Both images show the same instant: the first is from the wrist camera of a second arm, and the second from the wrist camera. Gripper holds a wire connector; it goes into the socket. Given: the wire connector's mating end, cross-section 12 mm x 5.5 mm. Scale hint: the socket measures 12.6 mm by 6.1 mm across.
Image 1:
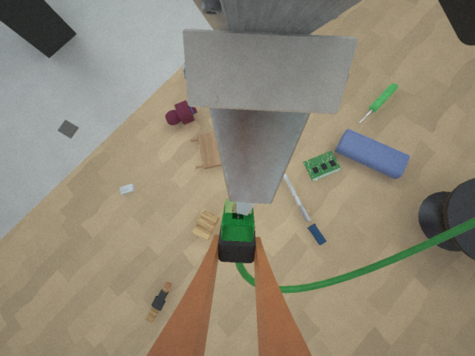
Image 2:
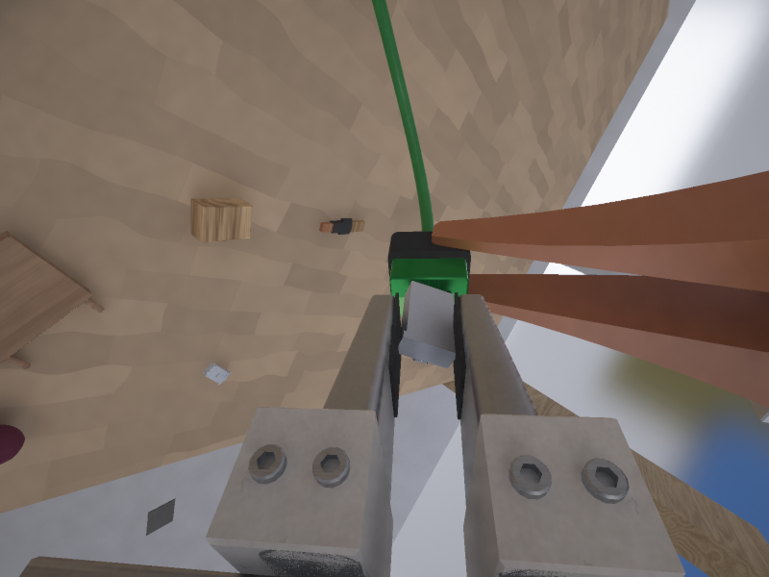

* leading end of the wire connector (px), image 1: (246, 208)
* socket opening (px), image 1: (238, 210)
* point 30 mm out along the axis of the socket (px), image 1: (241, 154)
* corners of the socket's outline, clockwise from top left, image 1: (233, 203), (244, 204), (244, 219), (231, 218)
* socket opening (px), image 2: (428, 299)
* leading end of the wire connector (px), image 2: (428, 293)
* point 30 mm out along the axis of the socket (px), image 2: (427, 387)
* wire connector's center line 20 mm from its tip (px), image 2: (426, 349)
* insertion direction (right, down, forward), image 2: [0.10, -0.64, 0.77]
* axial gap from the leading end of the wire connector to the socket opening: 2.1 mm
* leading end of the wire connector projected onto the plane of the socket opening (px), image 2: (428, 288)
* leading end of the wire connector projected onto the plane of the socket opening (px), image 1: (246, 211)
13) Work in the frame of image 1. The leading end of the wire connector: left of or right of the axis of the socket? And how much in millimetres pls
right, 3.9 mm
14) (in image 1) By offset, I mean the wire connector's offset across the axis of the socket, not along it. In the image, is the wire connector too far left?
No
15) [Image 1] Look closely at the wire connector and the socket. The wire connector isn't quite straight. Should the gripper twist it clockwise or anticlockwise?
anticlockwise
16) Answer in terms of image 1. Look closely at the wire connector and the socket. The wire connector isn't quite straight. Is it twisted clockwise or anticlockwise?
clockwise
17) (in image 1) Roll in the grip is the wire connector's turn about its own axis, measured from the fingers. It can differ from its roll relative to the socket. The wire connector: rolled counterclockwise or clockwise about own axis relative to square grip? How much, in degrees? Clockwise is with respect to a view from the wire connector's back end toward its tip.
clockwise, 22°
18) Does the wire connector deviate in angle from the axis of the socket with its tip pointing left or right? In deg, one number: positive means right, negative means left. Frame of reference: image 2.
+1
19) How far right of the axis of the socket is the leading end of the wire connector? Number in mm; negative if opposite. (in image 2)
+0.1
